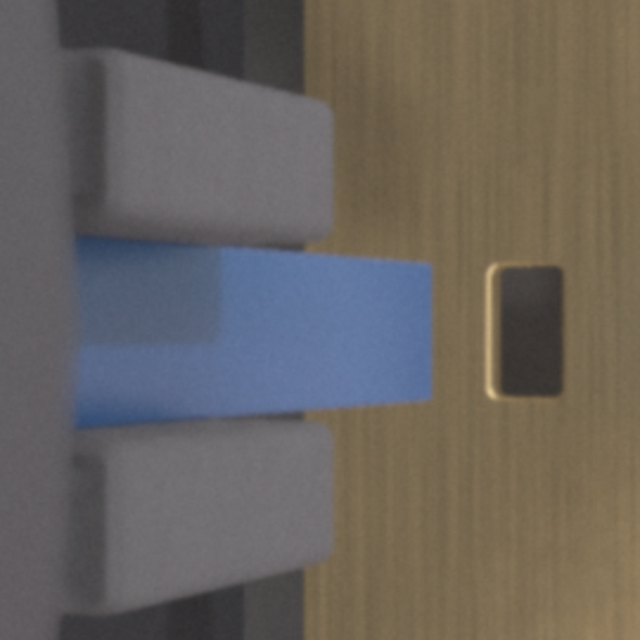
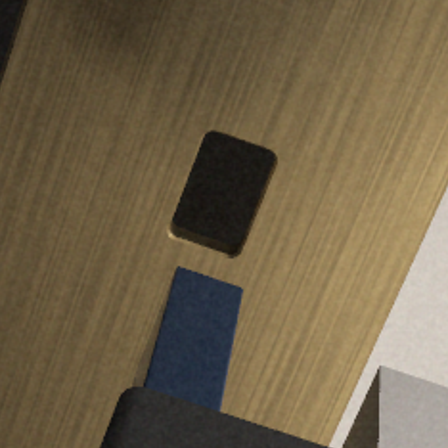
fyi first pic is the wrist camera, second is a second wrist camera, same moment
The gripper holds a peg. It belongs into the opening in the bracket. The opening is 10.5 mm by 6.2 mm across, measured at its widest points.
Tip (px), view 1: (399, 331)
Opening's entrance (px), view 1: (525, 331)
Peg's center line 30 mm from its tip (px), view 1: (112, 331)
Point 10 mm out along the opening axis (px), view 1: (469, 331)
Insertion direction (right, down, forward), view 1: [0.29, 0.00, 0.96]
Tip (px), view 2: (189, 328)
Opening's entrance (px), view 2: (221, 195)
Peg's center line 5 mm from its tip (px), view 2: (180, 368)
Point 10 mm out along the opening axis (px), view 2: (207, 254)
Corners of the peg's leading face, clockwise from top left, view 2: (177, 264), (244, 287), (201, 391), (136, 369)
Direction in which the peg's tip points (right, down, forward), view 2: [0.00, -0.38, 0.92]
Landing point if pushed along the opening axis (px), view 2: (221, 195)
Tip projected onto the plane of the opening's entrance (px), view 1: (525, 331)

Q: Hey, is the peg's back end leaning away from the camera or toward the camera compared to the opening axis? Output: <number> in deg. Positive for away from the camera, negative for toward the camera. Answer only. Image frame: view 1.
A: 0

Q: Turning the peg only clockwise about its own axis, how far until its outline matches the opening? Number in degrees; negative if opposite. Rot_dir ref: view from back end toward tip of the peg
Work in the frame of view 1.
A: 0

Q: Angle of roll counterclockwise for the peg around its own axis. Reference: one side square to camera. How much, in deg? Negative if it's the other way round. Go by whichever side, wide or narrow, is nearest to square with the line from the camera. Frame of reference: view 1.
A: 0

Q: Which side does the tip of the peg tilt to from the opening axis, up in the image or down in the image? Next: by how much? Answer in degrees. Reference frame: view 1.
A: 0°
